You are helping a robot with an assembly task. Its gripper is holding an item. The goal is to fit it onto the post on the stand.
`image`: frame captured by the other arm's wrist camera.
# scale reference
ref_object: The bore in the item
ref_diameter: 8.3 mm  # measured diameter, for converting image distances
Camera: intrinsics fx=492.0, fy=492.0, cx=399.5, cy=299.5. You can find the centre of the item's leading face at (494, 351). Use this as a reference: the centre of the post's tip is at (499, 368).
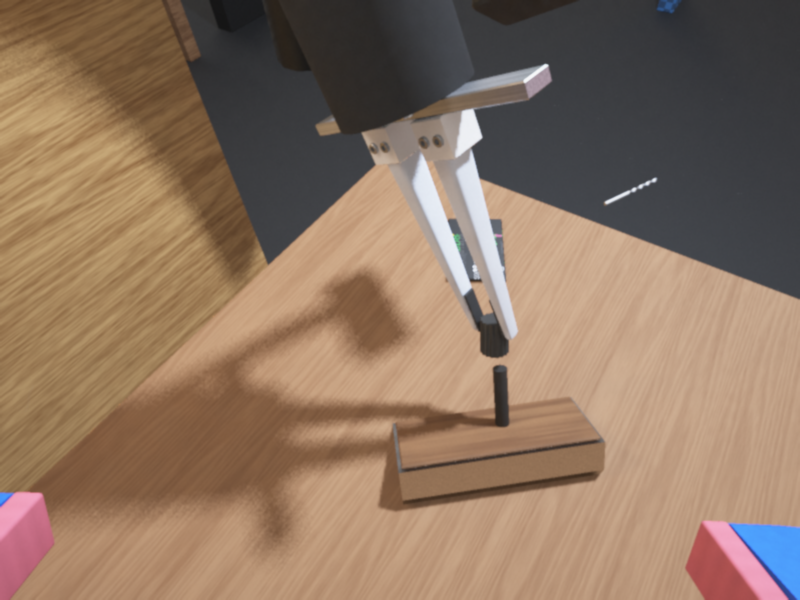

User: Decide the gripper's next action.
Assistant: Tilt the item's rear end 3° left and 3° away from the camera, pivoting on its leading end. Shift the item 2.5 mm right and 2.5 mm towards the camera. Then push it straight on.
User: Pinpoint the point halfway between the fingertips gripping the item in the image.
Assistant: (495, 331)
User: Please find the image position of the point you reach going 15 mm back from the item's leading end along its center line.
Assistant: (494, 326)
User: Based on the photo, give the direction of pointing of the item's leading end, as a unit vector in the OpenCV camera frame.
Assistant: [0.07, 0.91, 0.41]
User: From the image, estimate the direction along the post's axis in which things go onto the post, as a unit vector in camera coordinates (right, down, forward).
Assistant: [0.11, 0.93, 0.36]
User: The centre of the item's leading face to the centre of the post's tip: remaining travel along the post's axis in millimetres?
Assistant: 9.5 mm
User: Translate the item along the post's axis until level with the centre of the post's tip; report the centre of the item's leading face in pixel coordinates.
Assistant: (495, 366)
